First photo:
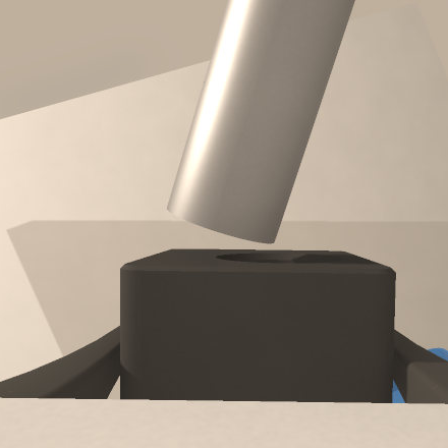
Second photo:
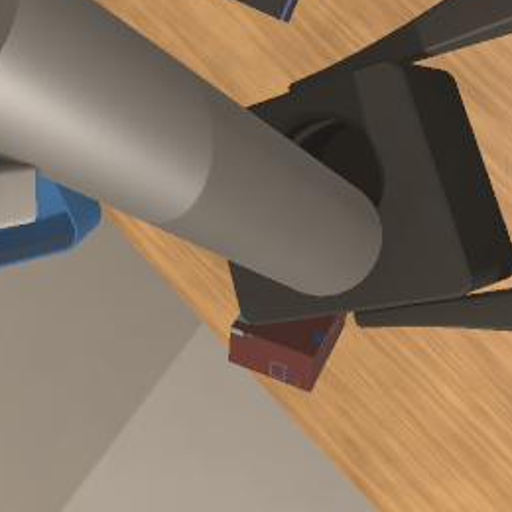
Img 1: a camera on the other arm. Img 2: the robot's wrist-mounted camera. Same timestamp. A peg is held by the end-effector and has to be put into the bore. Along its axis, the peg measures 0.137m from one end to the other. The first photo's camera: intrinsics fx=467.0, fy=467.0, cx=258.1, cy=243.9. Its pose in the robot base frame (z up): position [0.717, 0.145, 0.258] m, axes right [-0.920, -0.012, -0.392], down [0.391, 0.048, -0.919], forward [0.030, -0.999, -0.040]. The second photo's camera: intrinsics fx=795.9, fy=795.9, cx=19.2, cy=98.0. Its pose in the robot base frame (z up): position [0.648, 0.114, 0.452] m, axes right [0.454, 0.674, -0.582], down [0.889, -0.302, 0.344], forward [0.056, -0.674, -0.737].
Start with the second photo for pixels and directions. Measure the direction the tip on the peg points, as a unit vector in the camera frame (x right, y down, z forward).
[0.67, 0.36, 0.65]
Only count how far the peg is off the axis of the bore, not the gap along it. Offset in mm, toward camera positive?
2.2 mm
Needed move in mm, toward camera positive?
-2.2 mm
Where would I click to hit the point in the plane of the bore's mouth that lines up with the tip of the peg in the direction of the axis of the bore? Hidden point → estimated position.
(336, 233)
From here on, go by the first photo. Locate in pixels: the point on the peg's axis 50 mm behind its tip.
(277, 46)
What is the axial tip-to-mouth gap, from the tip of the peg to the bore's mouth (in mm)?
9.1 mm
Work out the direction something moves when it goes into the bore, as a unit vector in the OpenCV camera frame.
[-0.01, 1.00, 0.05]
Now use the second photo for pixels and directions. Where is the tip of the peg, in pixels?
(321, 236)
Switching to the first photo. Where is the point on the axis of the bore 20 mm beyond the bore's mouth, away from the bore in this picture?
(280, 186)
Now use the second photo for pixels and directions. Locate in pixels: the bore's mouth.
(318, 175)
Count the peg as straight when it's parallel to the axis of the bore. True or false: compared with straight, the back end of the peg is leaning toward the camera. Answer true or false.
true
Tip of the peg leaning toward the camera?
No
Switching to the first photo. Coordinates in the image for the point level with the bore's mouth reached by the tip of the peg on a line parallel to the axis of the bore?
(221, 256)
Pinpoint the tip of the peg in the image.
(221, 224)
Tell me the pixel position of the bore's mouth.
(279, 257)
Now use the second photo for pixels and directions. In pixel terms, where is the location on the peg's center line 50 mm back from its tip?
(227, 182)
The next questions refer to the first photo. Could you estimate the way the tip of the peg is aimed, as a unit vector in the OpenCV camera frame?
[-0.31, 0.94, 0.15]
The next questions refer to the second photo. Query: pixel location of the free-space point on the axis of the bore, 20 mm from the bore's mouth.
(283, 176)
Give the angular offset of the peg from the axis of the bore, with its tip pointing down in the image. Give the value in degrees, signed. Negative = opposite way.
18
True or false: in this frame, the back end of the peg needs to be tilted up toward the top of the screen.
False
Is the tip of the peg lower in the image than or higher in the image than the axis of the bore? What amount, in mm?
Lower, 16.4 mm
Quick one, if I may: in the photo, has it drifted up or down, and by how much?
Down, 16.4 mm
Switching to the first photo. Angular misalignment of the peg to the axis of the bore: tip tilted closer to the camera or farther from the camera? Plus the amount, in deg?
Farther, 6°
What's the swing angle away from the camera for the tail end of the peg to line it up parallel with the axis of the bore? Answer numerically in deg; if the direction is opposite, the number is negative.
6
